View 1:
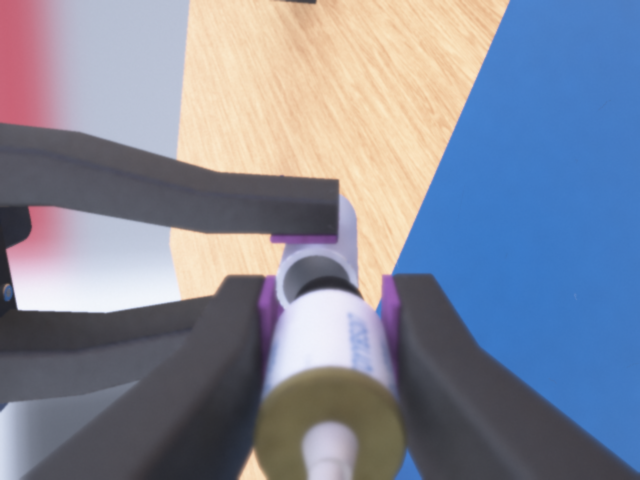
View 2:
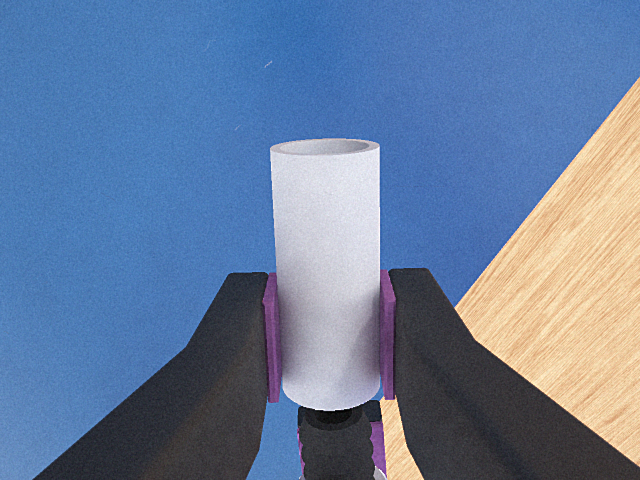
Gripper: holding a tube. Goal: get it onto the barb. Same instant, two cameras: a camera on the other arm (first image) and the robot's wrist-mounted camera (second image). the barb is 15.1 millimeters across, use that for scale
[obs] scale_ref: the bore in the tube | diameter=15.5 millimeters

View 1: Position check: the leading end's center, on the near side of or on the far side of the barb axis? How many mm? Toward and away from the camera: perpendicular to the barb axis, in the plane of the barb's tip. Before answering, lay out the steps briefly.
View 1: leading end at [316, 286], barb at [329, 302]
View 2: leading end at [331, 384], barb at [333, 412]
Let g be the gap along the axis, d the offset away from view 1's camera, and s the offset to the right in view 1
s ≈ -2.8 mm
In view 1 it looks 3.4 mm out along the axis: 0.38 g - 0.92 d - 0.02 s = 3.4
In view 2 it looks 5.4 mm out along the axis: 0.82 g + 0.01 d + 0.57 s = 5.4
Solving: g = 8.5 mm, d = -0.1 mm
So: near side, 0.1 mm
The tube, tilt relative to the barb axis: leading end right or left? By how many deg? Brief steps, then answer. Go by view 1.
Leading end at [316, 286]
20 mm back along its center line: [320, 254]
If it were straight, that would be at [318, 258]
The difference has a component of 2.6 px right
At about 3.9 px/mm, that's 2.6 / 3.9 = 0.7 mm
Its tail end leans asin(0.7 / 20) = 2° that way, so its leading end points left
So: left, 2°
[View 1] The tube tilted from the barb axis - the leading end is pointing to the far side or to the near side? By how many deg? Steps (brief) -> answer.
Leading end at [316, 286]
20 mm back along its center line: [320, 254]
If it were straight, that would be at [318, 258]
The difference has a component of 4.7 px to the near side
At about 3.7 px/mm, that's 4.7 / 3.7 = 1.3 mm
Its tail end leans asin(1.3 / 20) = 4° that way, so its leading end points to the far side
So: far side, 4°
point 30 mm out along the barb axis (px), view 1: [328, 257]
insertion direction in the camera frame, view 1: [-0.01, 0.29, -0.96]
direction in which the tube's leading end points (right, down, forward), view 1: [-0.05, 0.35, -0.94]
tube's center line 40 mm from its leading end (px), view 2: [325, 182]
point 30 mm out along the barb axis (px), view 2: [320, 277]
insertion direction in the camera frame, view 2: [0.09, 0.94, 0.33]
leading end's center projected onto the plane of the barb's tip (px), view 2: [334, 420]
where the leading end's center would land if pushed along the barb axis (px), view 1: [316, 301]
